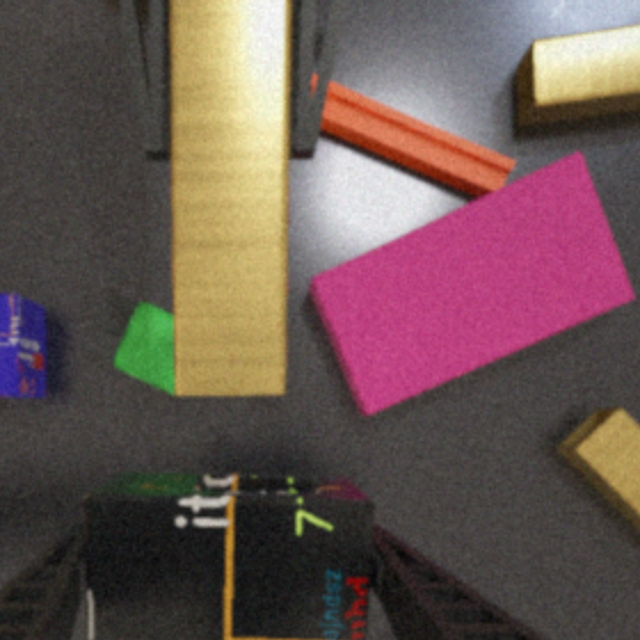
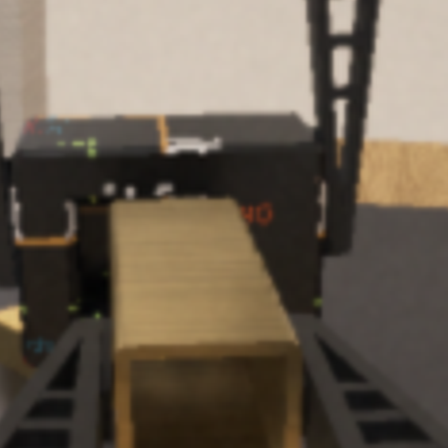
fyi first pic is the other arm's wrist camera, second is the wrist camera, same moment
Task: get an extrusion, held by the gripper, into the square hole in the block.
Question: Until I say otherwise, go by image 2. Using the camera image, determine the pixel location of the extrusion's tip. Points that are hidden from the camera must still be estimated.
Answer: [174, 262]
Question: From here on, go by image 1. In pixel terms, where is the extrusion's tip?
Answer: [231, 393]
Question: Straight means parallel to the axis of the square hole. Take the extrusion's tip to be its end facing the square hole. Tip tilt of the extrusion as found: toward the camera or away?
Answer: As found, the tip is tilted 1.5° away from the camera.
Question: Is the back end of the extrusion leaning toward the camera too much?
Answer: Yes
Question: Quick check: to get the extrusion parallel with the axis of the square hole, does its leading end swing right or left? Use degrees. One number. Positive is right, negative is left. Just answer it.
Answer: -1.2
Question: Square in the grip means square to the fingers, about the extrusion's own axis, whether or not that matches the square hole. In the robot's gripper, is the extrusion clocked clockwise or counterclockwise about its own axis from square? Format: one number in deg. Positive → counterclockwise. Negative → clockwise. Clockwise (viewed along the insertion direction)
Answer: 0.0
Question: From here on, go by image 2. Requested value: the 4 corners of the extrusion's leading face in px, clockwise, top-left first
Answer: [108, 201], [238, 197], [238, 321], [112, 325]
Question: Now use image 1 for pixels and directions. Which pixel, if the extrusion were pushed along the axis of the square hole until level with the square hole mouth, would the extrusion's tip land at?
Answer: [229, 487]
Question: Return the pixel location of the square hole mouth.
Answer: [257, 484]
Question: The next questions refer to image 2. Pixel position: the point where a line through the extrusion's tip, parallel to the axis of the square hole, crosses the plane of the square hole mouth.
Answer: [170, 230]
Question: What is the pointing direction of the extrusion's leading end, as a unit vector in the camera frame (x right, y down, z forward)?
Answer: [-0.05, -0.34, 0.94]
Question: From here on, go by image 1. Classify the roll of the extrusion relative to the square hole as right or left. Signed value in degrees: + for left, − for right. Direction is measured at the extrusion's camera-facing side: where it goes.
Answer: 0.0
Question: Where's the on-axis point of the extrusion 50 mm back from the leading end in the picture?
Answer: [231, 104]
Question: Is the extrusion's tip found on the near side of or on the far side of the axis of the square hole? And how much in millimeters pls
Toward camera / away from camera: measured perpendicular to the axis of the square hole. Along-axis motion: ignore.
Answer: near side, 6.1 mm
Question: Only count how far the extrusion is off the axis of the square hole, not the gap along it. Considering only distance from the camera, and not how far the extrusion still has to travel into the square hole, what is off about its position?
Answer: It is too close to the camera
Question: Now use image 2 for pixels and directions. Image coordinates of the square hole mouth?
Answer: [139, 266]
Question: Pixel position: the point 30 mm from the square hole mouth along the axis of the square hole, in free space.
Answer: [141, 326]
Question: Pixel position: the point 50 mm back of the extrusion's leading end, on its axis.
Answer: [197, 375]
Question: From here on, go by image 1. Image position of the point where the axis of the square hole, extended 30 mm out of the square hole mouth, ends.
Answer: [261, 330]
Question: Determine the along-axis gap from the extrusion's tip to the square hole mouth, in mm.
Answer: 18.0 mm
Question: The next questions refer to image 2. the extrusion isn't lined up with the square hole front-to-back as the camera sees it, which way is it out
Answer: forward, toward the camera
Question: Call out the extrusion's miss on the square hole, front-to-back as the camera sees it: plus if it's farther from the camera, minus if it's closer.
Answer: -5.8 mm
